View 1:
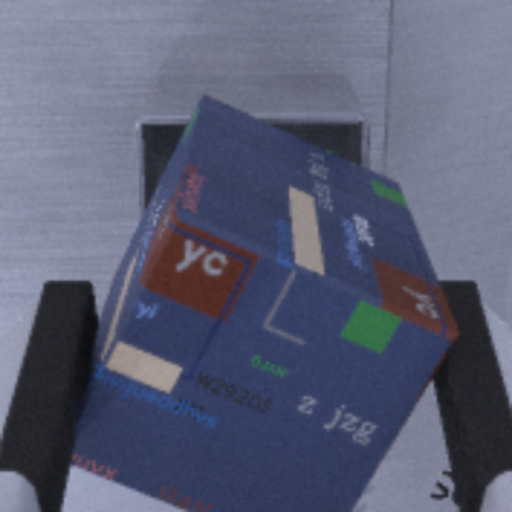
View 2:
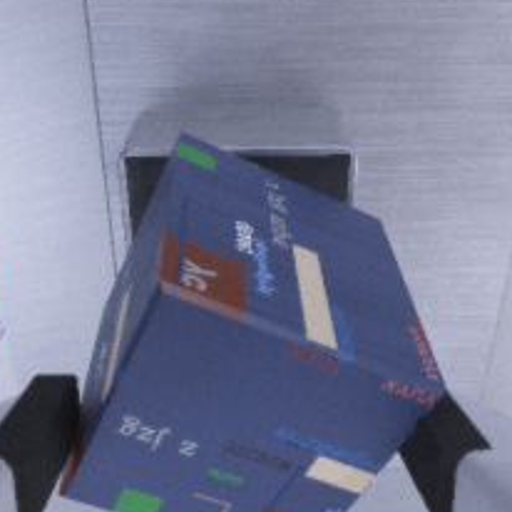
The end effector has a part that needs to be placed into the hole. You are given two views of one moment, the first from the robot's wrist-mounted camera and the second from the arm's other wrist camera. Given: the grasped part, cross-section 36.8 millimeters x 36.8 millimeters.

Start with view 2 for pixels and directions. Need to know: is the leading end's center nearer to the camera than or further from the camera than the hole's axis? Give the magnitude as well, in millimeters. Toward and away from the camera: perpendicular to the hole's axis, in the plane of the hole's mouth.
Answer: further, 0.3 mm
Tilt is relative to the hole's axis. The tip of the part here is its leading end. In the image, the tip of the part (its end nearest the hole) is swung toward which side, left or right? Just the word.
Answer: left
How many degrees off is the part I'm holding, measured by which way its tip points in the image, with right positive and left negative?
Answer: -2°
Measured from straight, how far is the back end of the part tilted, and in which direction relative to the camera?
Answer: 2°, away from the camera
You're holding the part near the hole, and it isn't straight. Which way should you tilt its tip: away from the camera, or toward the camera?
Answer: away
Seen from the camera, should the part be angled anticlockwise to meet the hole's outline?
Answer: Yes
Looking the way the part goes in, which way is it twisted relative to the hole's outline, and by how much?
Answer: Clockwise, 26°
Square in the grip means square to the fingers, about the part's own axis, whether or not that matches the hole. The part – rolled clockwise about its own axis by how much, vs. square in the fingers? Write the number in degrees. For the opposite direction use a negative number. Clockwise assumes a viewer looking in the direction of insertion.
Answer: +26
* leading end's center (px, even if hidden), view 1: (254, 227)
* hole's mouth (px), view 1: (252, 223)
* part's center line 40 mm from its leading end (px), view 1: (252, 365)
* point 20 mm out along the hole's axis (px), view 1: (255, 284)
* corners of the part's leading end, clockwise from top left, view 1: (205, 98), (391, 183), (300, 346), (121, 270)
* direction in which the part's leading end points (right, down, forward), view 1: [0.00, -0.24, 0.97]
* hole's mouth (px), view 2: (237, 257)
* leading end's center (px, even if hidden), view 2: (236, 263)
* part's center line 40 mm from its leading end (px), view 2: (240, 412)
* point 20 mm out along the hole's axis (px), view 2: (235, 315)
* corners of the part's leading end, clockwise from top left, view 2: (183, 135), (372, 219), (278, 367), (109, 304)
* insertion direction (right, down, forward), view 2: [0.03, -0.55, 0.83]
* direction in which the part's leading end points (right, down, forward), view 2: [0.01, -0.58, 0.81]
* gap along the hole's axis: 2.0 mm
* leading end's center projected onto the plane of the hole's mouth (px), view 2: (236, 258)
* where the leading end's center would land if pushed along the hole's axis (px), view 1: (254, 221)
